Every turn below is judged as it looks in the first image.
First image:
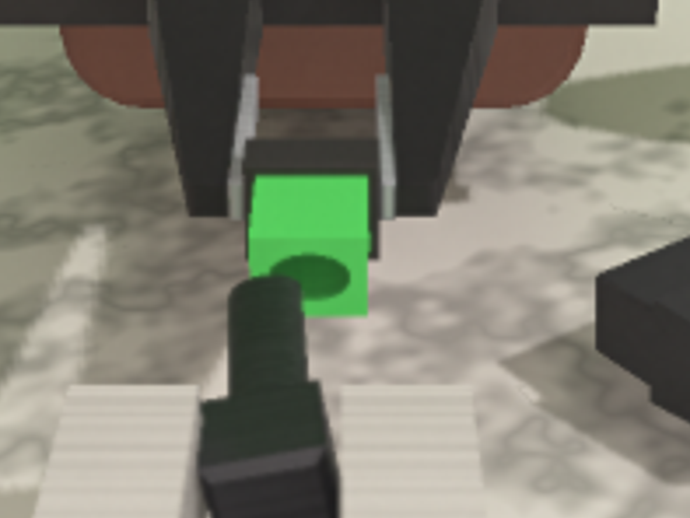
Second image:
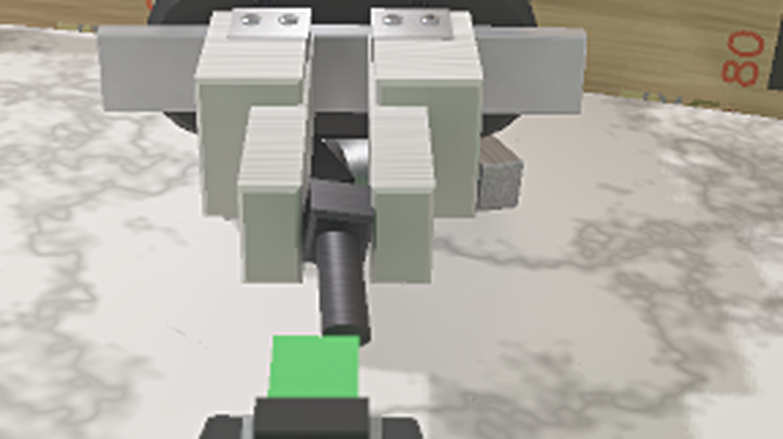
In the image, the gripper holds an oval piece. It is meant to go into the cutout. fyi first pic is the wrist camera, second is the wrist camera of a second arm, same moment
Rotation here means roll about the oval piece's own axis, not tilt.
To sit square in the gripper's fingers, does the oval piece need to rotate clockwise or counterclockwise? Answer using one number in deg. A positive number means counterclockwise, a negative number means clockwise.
-10

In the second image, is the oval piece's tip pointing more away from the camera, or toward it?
Toward
